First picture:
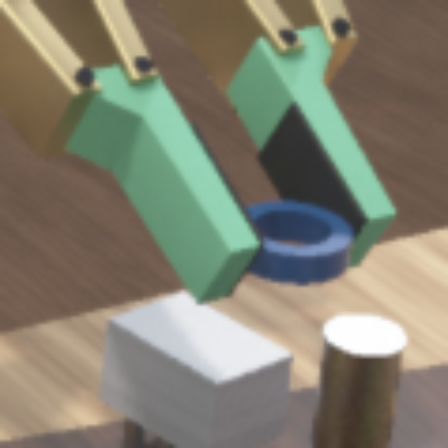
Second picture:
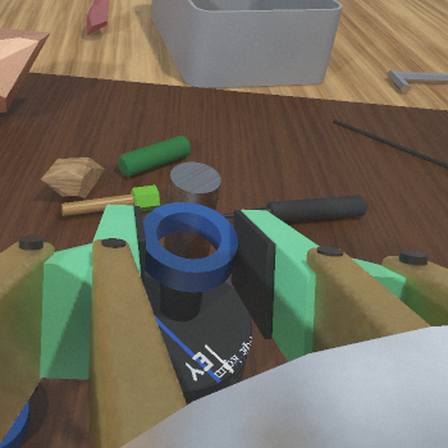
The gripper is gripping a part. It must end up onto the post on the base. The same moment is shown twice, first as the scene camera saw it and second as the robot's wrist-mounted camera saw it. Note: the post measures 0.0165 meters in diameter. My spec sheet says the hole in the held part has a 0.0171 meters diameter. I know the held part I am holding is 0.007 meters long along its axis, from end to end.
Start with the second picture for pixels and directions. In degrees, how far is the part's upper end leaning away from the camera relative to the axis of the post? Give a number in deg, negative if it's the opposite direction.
0

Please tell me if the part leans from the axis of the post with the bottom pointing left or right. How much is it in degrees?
0 degrees

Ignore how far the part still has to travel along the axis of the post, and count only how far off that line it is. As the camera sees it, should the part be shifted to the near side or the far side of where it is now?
the far side
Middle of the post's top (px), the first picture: x=365, y=334
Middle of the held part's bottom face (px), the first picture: x=289, y=258
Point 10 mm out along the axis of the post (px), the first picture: x=371, y=292
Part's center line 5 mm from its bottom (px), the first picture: x=291, y=237
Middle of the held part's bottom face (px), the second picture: x=186, y=254
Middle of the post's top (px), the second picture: x=195, y=177
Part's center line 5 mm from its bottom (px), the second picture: x=187, y=240
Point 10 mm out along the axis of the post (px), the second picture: x=198, y=152
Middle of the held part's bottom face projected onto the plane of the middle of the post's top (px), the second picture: x=186, y=254
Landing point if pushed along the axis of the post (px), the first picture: x=288, y=258
